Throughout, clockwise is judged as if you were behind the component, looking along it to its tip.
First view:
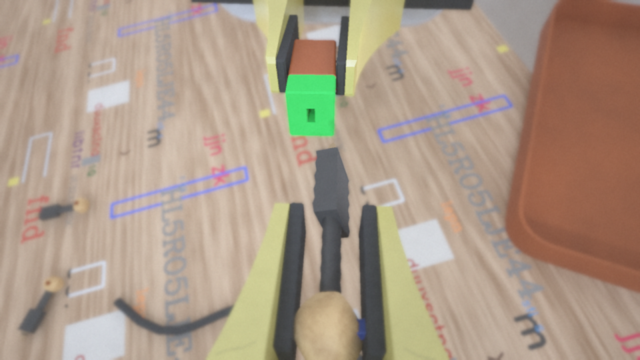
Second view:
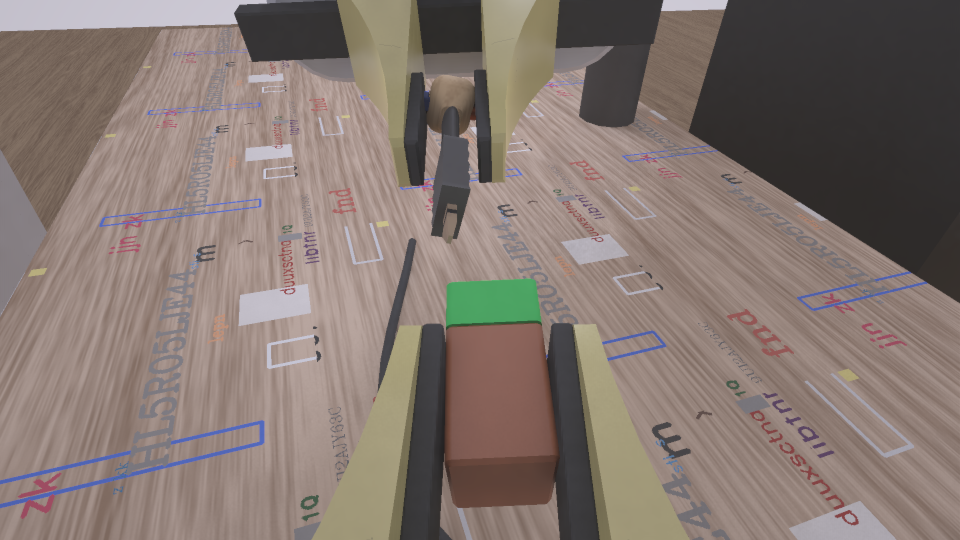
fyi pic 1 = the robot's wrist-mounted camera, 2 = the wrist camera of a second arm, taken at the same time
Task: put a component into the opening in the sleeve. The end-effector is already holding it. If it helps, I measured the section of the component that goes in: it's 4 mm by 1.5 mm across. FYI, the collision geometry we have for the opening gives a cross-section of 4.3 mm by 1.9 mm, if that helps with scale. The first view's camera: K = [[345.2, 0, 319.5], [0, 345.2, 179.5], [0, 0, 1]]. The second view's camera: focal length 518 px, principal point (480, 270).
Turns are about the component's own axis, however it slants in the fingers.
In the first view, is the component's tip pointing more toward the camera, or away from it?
away
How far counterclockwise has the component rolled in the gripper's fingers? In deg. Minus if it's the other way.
15
